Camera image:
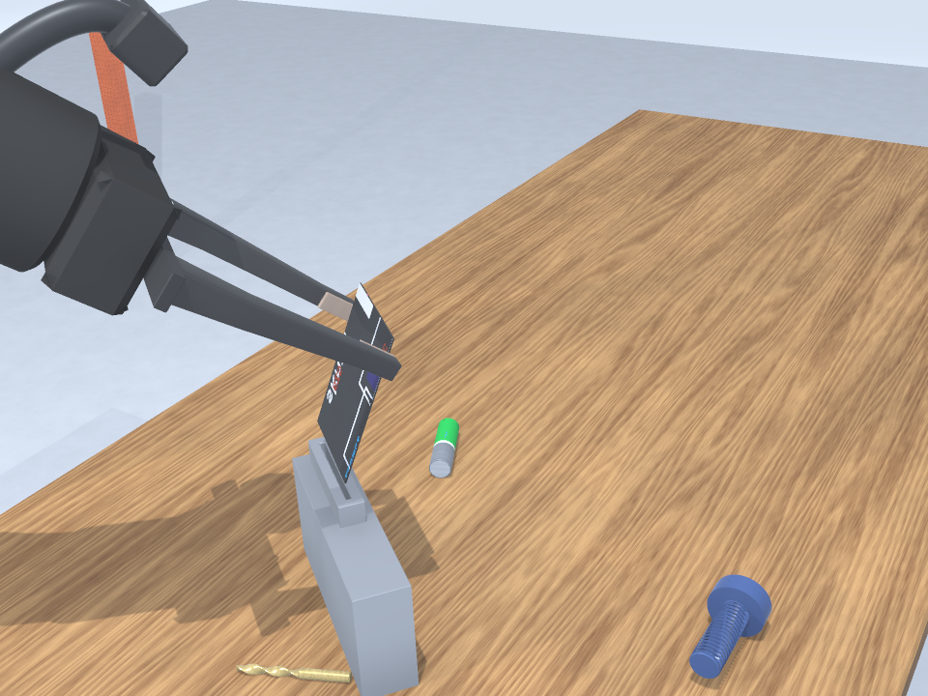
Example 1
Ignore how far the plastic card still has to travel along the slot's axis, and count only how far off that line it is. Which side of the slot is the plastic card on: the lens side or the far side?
the lens side
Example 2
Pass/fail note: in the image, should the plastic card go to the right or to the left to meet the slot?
To the right
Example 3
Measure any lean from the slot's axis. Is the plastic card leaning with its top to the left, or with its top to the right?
Top to the right
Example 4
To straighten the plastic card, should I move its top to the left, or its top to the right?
Top to the left
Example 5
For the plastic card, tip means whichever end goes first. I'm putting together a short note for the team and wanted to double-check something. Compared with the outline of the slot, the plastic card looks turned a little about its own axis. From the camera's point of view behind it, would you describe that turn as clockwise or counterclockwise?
Counterclockwise
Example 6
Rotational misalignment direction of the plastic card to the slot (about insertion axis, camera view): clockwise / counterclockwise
counterclockwise
